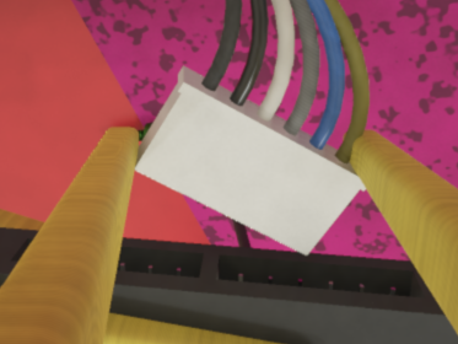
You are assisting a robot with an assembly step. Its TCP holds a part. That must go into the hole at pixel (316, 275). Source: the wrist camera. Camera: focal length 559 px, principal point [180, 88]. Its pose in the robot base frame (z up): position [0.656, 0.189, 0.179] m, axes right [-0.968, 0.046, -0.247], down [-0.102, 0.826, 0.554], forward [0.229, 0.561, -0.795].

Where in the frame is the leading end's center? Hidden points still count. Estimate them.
[221, 202]

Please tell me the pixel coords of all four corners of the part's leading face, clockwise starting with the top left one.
[137, 149], [297, 230], [306, 256], [133, 170]

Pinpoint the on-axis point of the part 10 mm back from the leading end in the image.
[248, 164]

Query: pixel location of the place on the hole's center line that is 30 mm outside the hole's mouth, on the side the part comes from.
[328, 133]

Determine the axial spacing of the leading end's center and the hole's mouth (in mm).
14

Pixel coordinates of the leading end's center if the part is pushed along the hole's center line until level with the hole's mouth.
[219, 264]

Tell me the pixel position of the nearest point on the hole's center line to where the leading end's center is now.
[321, 211]

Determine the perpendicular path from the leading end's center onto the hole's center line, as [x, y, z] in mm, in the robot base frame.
[-19.5, -0.1, -1.4]

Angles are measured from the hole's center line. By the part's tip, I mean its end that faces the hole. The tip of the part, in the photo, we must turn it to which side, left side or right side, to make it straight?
right

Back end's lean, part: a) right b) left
a

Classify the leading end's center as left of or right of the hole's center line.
left

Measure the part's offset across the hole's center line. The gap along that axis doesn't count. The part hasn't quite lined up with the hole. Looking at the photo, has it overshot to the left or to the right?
It has overshot to the left.

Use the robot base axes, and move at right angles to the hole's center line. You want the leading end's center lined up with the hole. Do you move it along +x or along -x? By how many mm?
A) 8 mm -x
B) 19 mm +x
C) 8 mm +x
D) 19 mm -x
D

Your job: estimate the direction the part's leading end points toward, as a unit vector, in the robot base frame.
[0.47, 0.82, 0.32]

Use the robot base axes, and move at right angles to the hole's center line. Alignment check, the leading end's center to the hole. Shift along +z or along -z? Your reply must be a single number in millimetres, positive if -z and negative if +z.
+1

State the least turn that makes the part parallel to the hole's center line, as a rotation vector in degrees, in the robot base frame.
[-2, -10, 28]

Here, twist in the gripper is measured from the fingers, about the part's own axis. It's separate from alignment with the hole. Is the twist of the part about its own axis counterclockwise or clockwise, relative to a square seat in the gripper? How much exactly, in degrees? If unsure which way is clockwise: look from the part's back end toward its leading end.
0°

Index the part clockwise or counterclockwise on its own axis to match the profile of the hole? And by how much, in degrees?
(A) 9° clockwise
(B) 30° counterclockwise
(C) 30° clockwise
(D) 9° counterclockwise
A
